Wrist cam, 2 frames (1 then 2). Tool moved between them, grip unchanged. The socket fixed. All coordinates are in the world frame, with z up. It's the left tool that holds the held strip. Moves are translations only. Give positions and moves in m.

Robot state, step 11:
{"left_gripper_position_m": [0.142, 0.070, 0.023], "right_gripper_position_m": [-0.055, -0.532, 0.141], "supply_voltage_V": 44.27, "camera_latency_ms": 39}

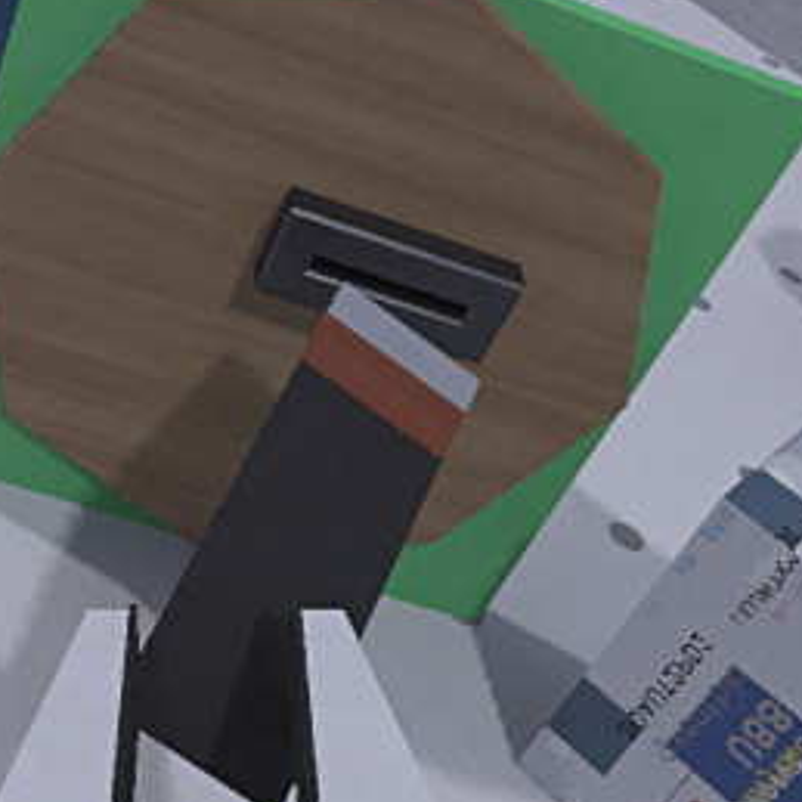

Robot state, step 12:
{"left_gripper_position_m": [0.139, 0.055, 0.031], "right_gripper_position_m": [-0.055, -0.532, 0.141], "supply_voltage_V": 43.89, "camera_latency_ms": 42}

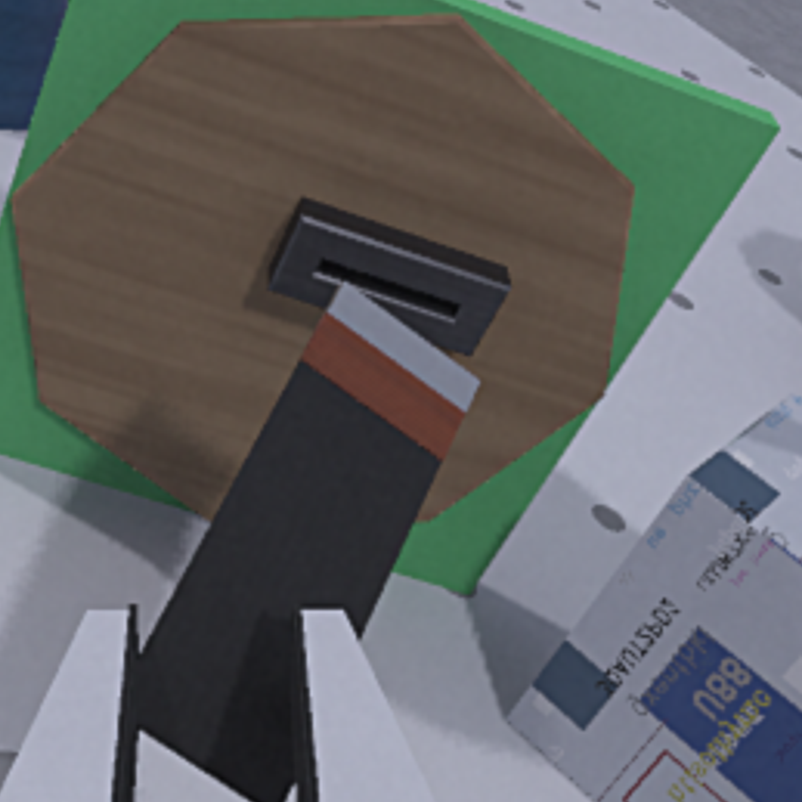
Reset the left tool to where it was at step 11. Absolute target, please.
[0.142, 0.070, 0.023]
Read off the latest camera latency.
42 ms
